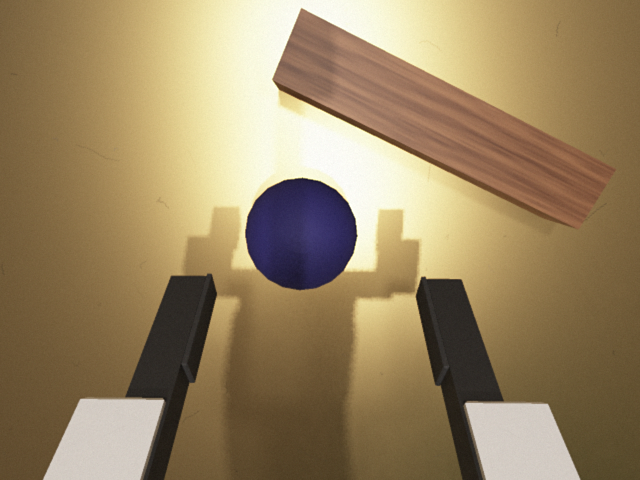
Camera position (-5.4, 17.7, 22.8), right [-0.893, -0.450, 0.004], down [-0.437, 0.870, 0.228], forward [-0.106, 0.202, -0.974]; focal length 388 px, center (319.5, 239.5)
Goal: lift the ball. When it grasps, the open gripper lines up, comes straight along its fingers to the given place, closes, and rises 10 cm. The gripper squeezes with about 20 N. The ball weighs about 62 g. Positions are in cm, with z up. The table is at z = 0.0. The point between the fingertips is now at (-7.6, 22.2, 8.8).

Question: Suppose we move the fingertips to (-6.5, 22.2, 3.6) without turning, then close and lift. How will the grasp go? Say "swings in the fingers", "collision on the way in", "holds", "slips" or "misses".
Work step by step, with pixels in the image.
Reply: Open fingertips: (222, 239) and (374, 241)
Their height above the table: 3.6 cm
Way in: clear.
The fingers overlap it by 2.2 cm from their tips.
Width at the pads: 5.5 cm
Once gripped, the pads press on it about 15° from head-on.
Weight: about 62 g
Center of mass: (301, 233)
The pads can hold that.
Answer: holds

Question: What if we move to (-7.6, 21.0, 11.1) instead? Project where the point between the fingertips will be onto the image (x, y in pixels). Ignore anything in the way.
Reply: (333, 277)
